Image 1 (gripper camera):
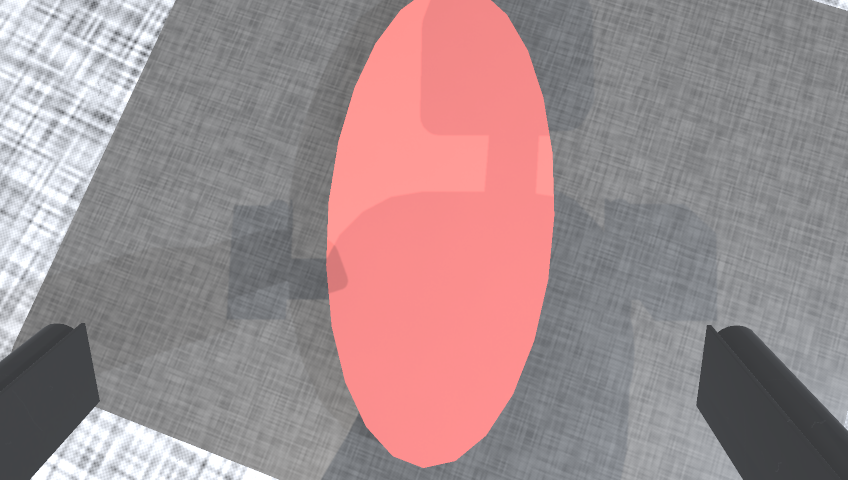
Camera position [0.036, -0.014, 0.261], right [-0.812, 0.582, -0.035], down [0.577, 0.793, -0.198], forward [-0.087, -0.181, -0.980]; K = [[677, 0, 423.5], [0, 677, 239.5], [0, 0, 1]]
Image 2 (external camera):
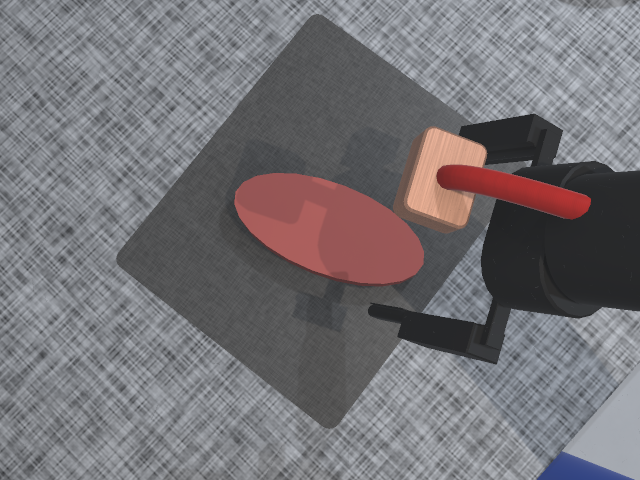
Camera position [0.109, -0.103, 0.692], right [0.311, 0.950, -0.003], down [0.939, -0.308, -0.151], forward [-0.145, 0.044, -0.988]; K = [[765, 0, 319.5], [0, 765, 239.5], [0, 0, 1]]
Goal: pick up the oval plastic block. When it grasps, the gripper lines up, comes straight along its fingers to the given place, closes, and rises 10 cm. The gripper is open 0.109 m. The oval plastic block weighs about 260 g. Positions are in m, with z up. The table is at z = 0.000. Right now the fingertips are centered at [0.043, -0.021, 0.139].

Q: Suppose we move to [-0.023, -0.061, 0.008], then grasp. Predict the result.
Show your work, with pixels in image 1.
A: Open fingertips: [357, 184] and [640, 183]
Their height above the table: 0.008 m
Way in: a finger hits the oval plastic block at [349, 221].
Answer: A finger hits the oval plastic block on the way in.
